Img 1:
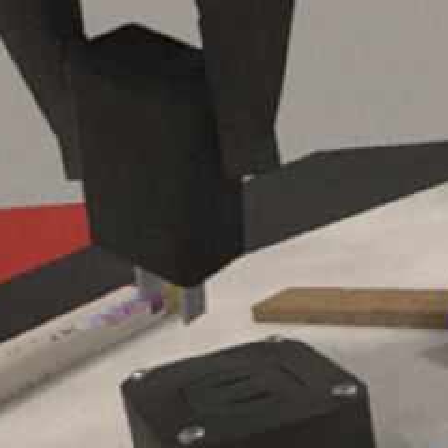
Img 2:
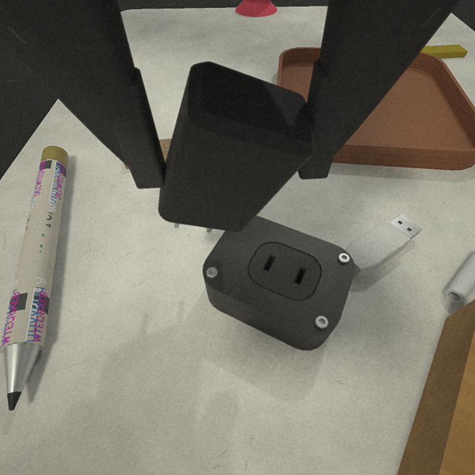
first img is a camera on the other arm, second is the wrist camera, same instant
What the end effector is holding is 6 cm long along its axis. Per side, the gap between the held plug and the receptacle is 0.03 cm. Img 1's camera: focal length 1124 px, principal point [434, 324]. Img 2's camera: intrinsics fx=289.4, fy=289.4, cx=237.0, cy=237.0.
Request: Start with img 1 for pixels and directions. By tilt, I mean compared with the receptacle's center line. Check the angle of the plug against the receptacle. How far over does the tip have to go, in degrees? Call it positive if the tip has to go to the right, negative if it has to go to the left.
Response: +6°

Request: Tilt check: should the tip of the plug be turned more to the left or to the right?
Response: right

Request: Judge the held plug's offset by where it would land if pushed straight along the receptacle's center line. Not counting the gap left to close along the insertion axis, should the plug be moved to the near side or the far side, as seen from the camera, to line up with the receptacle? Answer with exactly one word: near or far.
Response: near

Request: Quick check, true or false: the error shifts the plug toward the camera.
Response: False

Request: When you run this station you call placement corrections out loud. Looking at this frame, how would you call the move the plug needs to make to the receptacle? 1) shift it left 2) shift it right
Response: 2

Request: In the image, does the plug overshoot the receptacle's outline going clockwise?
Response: No.

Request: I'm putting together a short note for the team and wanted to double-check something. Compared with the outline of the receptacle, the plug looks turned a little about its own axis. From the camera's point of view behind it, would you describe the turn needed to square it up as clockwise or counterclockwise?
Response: Clockwise

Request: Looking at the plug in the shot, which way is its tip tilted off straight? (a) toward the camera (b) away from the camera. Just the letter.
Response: b
